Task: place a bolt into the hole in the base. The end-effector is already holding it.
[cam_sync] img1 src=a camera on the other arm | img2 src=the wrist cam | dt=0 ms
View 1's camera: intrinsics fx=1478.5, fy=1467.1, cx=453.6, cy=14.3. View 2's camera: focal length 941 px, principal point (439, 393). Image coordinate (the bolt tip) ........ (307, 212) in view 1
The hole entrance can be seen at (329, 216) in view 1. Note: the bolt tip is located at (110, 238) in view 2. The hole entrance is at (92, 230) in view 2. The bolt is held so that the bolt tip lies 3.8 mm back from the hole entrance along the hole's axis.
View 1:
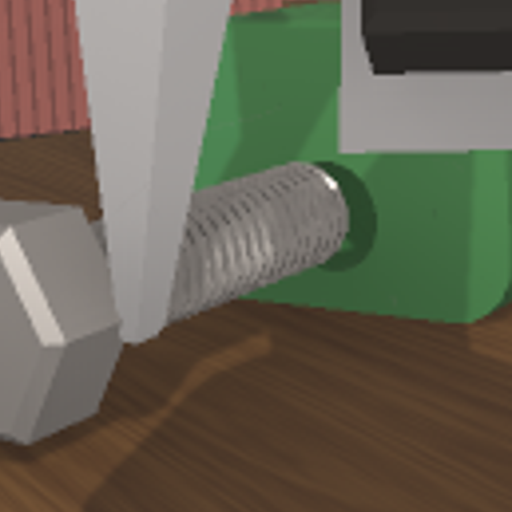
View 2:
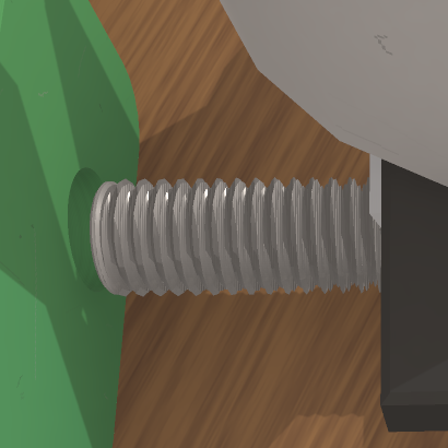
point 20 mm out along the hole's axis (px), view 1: (265, 239)
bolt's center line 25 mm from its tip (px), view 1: (221, 242)
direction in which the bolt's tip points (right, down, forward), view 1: [0.51, -0.09, 0.86]
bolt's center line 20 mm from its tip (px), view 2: (226, 237)
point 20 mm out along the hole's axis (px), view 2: (207, 227)
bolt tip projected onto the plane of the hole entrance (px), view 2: (88, 239)
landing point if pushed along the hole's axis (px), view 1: (318, 208)
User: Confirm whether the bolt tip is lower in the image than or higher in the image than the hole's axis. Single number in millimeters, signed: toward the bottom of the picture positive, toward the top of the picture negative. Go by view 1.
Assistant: -2.2
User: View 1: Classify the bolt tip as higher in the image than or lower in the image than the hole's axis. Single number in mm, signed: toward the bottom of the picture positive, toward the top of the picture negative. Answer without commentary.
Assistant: -2.2
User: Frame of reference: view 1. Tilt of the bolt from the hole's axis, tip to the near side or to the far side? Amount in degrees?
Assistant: 0.7° to the near side
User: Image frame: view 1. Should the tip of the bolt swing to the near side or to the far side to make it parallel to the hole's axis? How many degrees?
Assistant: 0.7° to the far side
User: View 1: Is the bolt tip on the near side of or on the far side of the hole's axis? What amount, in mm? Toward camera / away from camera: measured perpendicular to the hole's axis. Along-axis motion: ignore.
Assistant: 1.7 mm to the far side
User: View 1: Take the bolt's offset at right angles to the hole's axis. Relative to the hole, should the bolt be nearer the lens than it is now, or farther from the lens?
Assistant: Nearer
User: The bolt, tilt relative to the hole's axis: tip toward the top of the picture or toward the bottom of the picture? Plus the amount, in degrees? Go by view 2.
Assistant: 0.7° up
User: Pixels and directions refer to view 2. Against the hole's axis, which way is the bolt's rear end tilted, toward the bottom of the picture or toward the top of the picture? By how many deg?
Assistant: 0.7° down
